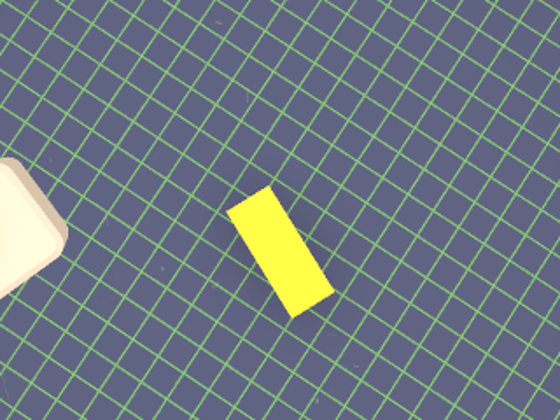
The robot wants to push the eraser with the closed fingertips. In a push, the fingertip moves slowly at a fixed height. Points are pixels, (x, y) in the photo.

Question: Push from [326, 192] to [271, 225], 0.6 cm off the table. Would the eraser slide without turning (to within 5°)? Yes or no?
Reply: No
